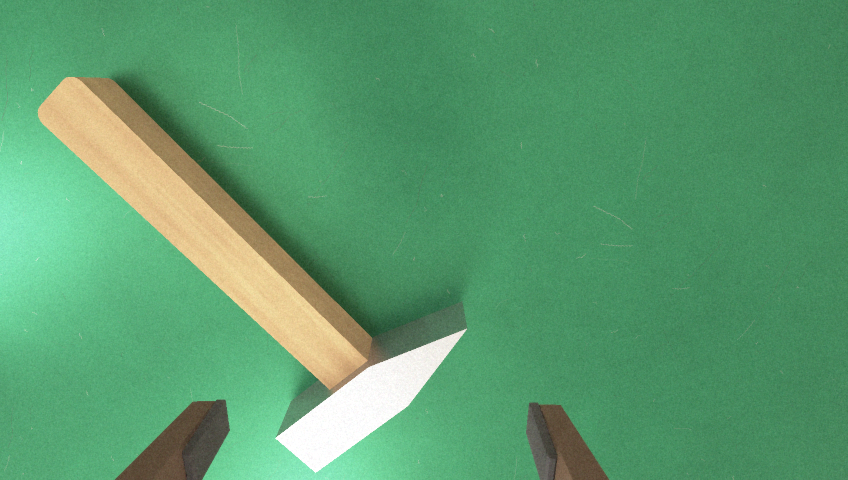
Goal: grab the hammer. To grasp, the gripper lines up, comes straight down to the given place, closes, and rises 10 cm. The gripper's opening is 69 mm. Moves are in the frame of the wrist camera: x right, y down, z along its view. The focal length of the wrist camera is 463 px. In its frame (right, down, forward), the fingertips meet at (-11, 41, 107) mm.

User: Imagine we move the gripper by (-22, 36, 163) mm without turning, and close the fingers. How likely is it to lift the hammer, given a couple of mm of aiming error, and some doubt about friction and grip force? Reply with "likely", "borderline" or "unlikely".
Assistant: borderline

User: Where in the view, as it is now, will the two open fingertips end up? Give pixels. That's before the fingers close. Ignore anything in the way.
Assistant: (309, 370) and (427, 371)

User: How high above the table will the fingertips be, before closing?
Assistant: 7 mm
